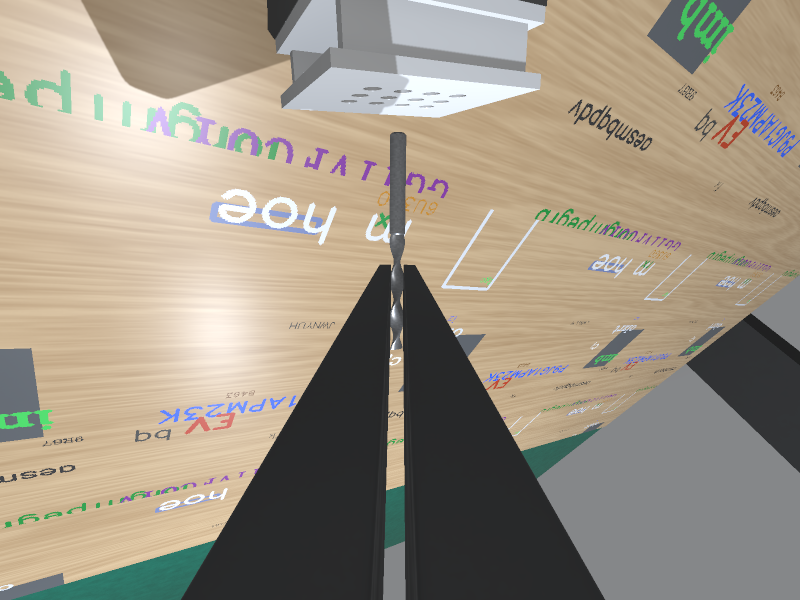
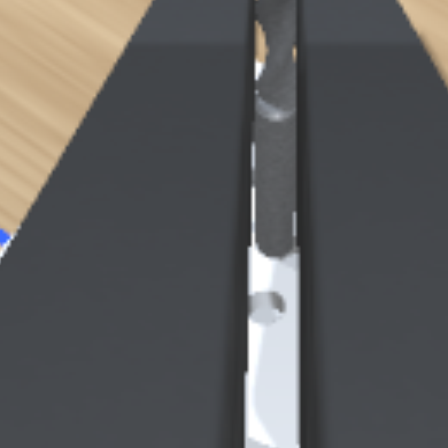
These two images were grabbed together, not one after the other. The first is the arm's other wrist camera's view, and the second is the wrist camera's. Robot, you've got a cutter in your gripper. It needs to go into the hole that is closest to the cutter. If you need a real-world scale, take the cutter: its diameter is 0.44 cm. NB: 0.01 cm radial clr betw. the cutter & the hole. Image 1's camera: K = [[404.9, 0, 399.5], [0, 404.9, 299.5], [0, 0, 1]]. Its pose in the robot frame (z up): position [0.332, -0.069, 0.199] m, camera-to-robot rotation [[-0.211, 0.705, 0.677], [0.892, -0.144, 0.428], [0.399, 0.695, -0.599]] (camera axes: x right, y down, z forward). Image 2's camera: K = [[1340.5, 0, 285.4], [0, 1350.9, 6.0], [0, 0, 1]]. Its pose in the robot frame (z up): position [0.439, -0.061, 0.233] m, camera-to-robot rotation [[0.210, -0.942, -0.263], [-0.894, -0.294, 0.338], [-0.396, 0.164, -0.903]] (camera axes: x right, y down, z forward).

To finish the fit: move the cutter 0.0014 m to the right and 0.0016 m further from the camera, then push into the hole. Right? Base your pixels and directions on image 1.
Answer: Not yet. That move goes the wrong way. Tilt the cutter's rear end 7° further from the camera, pivoting on its leading end. Shift the cutter 0.0014 m to the right and 0.0016 m nearer to the camera. Then push it straight in.
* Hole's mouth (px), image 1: (402, 91)
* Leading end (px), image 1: (398, 133)
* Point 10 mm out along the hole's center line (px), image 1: (403, 133)
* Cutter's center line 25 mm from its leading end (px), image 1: (397, 227)
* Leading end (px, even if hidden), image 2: (274, 243)
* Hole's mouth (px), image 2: (264, 306)
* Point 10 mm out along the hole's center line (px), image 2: (261, 253)
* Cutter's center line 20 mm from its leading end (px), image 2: (276, 140)
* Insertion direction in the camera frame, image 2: [0.02, 0.73, 0.69]
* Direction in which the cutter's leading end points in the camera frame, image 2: [-0.01, 0.64, 0.76]
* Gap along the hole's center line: 0.0098 m
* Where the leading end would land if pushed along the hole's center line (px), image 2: (277, 294)
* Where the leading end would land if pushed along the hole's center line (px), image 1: (397, 93)
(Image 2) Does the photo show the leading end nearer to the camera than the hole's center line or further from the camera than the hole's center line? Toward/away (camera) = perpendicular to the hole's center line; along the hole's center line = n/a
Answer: Further
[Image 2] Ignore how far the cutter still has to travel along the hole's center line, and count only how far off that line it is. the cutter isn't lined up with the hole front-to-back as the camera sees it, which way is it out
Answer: back, away from the camera
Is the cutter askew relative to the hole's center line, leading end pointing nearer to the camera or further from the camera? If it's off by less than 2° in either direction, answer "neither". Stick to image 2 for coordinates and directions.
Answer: Further
